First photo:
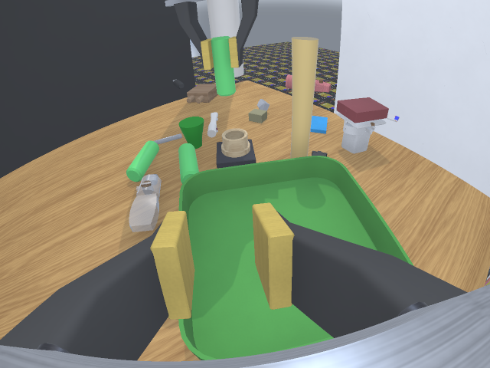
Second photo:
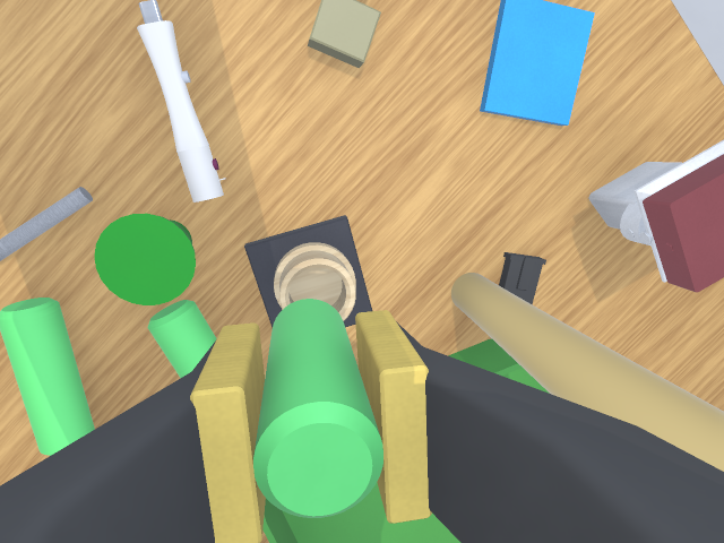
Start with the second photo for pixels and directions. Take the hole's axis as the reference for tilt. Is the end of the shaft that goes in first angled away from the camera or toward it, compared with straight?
away
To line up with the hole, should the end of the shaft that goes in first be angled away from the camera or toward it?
toward
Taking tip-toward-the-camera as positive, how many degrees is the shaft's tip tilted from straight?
-3 degrees
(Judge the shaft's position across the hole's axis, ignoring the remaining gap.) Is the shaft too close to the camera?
Yes.
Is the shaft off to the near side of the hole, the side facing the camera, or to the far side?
near
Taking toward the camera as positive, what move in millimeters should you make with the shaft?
-5.2 mm
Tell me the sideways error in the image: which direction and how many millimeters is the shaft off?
Left, 4.9 mm
